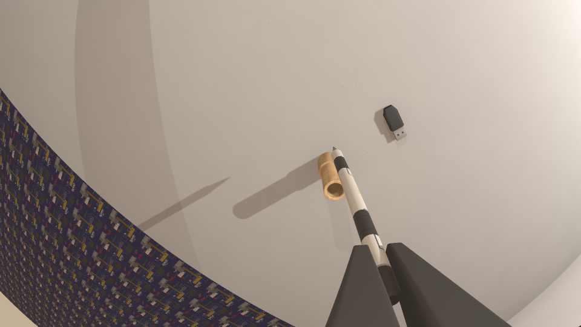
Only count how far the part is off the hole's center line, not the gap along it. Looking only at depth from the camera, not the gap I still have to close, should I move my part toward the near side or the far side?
Toward the far side.
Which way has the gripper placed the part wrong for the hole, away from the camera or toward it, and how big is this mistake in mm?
Toward the camera, 39 mm.
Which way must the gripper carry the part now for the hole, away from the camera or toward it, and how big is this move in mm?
Away from the camera, 39 mm.
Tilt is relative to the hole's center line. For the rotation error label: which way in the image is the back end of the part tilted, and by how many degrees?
Right, 2°
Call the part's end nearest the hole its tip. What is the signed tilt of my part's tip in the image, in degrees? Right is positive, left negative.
-2°
